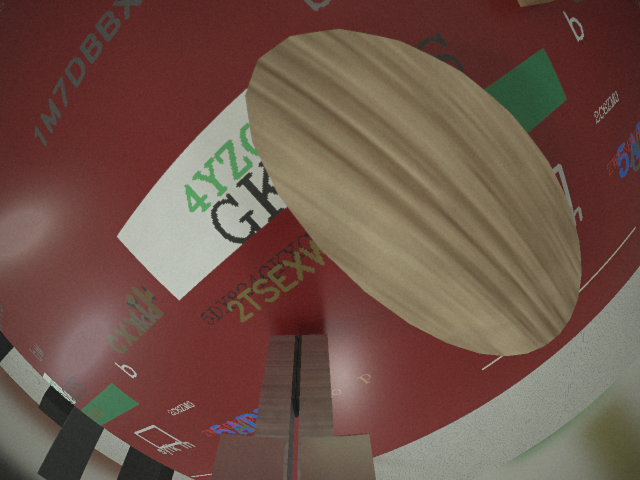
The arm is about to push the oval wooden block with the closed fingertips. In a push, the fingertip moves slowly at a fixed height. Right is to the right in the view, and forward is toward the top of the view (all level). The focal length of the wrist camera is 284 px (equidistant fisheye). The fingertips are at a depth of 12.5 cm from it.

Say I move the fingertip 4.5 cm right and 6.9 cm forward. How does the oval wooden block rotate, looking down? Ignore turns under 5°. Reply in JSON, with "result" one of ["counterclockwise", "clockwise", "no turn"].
{"result": "clockwise"}
